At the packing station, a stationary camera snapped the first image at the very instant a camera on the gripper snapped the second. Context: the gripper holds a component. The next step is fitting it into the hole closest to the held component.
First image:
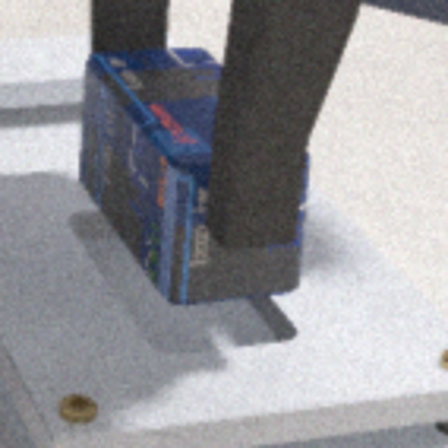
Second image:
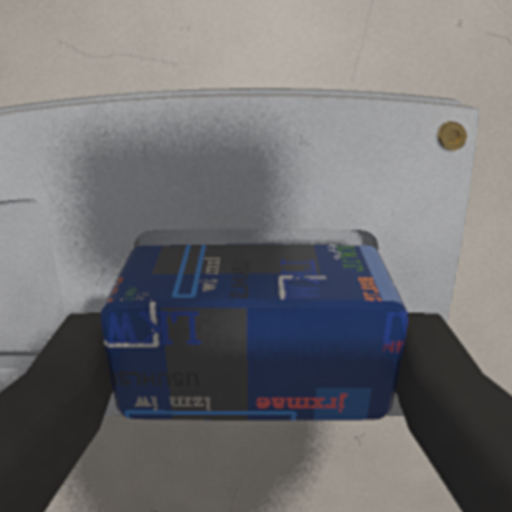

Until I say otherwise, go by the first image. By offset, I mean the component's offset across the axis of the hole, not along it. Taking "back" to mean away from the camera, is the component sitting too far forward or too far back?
too far back
